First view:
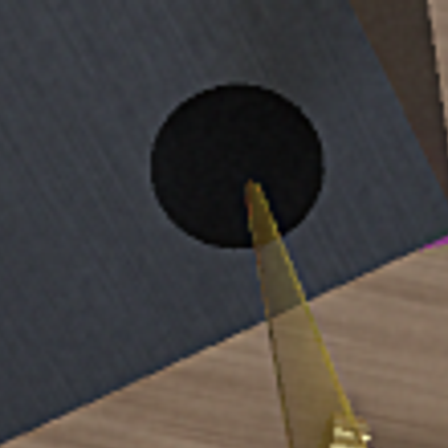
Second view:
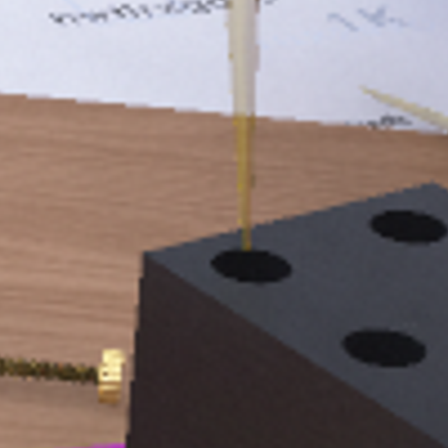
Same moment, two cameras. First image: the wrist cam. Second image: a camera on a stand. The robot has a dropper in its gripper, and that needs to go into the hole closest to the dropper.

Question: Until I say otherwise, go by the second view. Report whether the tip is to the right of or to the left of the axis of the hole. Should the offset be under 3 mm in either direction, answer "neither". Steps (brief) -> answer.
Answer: Tip at (246,249), hole at (251,265)
Gap along the axis ≈ 2.6 mm
Pushed straight in, it lands at (244,264)
Its miss has a component of 7.2 px to the left
Scale that way ≈ 6.31 px/mm
Offset = 7.2 / 6.31 = 1.1 mm
Answer: neither
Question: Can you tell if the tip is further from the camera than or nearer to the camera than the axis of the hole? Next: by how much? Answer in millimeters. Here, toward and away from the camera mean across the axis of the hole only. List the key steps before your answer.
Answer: The second view: tip at (246,249), hole at (251,265)
The first view: tip at (252,189), hole at (237,168)
Let g be the gap along the axis, d the offset away from the second view's camera, and s the offset to the right in the second view
s ≈ -1.1 mm
In the second view it looks 2.4 mm out along the axis: 0.91 g + 0.42 d = 2.4
In the first view it looks 1.5 mm out along the axis: 0.42 g + 0.88 d - 0.22 s = 1.5
Solving: g = 2.5 mm, d = 0.2 mm
Answer: 0.2 mm further
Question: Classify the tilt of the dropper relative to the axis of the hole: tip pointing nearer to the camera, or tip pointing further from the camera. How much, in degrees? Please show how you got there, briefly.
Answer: If it were straight, the dropper would be seen about 65° from end-on
It's seen about 63° from end-on
Its rear end leans 65 - 63 = 2° nearer to the camera, so its tip points further from the camera
Answer: 2° further
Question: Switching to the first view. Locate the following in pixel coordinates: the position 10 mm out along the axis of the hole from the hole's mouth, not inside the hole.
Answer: (238,230)
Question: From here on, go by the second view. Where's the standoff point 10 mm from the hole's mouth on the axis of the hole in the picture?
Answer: (257,209)
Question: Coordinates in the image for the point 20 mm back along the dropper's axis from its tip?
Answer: (244,136)
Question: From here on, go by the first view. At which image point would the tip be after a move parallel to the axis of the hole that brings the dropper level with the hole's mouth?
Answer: (251,173)
